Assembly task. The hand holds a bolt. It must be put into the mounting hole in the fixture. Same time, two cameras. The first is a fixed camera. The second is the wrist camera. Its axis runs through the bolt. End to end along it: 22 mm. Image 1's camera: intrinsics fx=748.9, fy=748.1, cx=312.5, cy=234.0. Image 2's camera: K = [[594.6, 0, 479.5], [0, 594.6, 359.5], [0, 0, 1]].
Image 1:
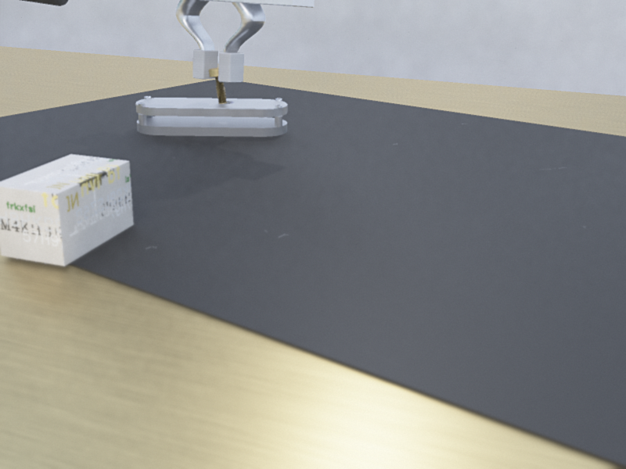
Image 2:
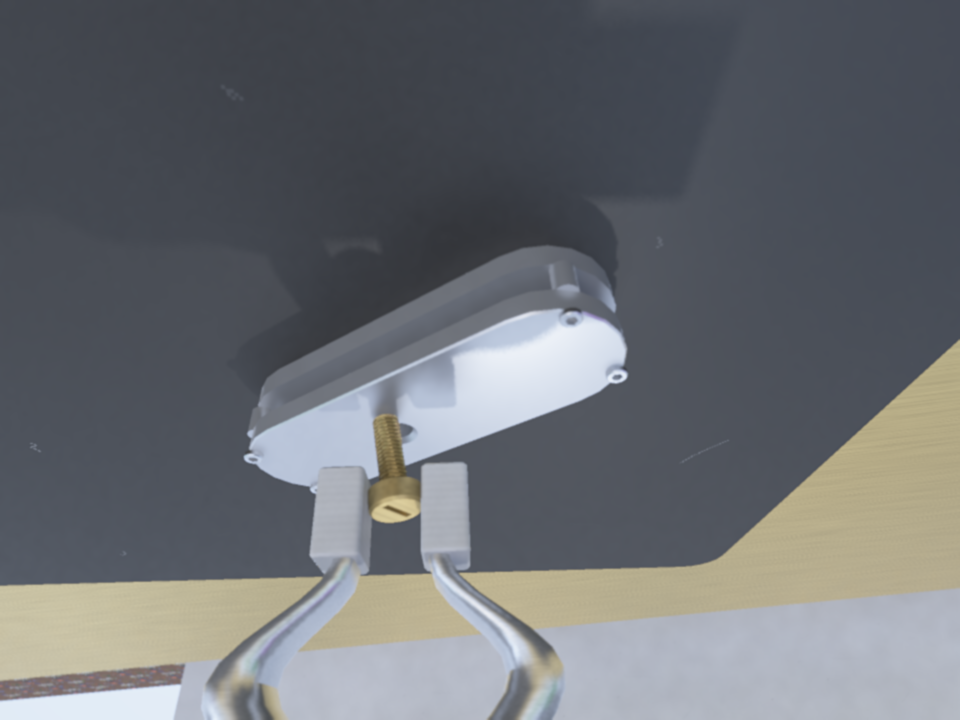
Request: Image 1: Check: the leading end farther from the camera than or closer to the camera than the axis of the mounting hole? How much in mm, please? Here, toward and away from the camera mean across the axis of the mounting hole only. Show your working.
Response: Image 1: leading end at [222, 103], mounting hole at [227, 102]
Image 2: leading end at [385, 420], mounting hole at [396, 433]
Let g be the gap along the axis, d the offset away from image 1's camera, and s the offset to the right in image 1
s ≈ -2.7 mm
In image 1 it looks -0.6 mm out along the axis: 0.98 g + 0.19 d = -0.6
In image 2 it looks -2.6 mm across the axis (right is positive): 0.7 d - 0.71 s = -2.6
Solving: g = 0.6 mm, d = -6.5 mm
Final answer: Closer, 6.5 mm

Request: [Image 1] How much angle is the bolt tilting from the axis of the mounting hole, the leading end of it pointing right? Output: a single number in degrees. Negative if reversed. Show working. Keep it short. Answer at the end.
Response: Leading end at [222, 103]
20 mm back along its center line: [217, 71]
If it were straight, that would be at [222, 71]
The difference has a component of 4.2 px left
At about 1.62 px/mm, that's 4.2 / 1.62 = 2.6 mm
Its rear end leans asin(2.6 / 20) = 7° that way, so its leading end points right
Final answer: 7

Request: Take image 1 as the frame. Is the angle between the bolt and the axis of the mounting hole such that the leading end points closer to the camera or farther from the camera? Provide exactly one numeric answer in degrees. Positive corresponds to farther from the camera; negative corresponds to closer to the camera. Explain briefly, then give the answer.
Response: If it were straight, the bolt would be seen about 79° from end-on
It's seen about 84° from end-on
Its rear end leans 84 - 79 = 5° farther from the camera, so its leading end points closer to the camera
Final answer: -5

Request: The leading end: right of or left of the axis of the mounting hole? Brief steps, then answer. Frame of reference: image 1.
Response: Leading end at [222, 103], mounting hole at [227, 102]
Gap along the axis ≈ 0.6 mm
Pushed straight in, it lands at [222, 104]
Its miss has a component of 4.3 px left
Scale that way ≈ 1.59 px/mm
Offset = 4.3 / 1.59 = 2.7 mm
Final answer: Left

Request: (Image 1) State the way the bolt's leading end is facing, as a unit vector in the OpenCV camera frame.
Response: [0.12, 0.95, 0.28]

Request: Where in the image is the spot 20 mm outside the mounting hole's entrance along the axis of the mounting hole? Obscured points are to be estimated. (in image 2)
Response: [393, 515]

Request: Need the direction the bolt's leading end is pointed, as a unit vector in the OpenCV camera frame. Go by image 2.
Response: [-0.21, -0.77, 0.61]

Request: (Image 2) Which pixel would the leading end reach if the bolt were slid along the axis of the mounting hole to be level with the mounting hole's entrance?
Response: [385, 418]
